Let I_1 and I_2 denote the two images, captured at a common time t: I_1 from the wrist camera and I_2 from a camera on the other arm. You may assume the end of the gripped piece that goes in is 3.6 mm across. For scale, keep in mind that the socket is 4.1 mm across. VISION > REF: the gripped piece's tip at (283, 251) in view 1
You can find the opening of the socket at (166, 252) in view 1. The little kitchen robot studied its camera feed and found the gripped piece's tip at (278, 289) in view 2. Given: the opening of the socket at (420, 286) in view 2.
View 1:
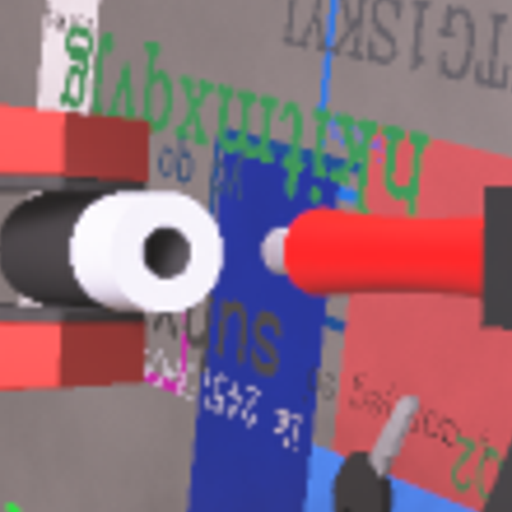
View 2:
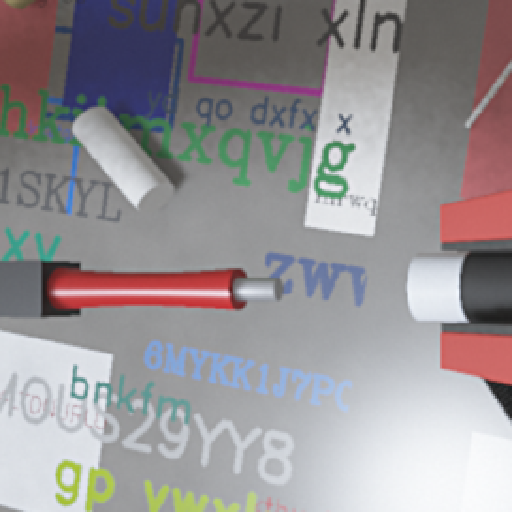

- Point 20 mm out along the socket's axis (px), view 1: (281, 256)
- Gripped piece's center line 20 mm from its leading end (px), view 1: (411, 255)
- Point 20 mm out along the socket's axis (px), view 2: (296, 286)
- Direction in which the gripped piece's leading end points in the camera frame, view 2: [0.97, 0.00, -0.24]
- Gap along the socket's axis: 22.3 mm
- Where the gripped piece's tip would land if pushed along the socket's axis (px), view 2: (417, 289)
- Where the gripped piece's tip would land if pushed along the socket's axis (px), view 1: (154, 247)

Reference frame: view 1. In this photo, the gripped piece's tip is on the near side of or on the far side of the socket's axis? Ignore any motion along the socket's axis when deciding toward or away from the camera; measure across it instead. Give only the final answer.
Near side

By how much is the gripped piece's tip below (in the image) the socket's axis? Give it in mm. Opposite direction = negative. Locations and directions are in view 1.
-0.4

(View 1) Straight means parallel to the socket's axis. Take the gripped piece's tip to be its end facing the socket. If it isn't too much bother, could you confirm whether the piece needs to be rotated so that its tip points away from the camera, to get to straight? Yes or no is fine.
No

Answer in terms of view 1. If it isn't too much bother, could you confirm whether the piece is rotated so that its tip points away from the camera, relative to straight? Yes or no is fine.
Yes

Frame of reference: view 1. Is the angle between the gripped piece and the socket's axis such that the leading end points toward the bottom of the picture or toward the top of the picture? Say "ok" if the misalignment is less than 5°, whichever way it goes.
ok
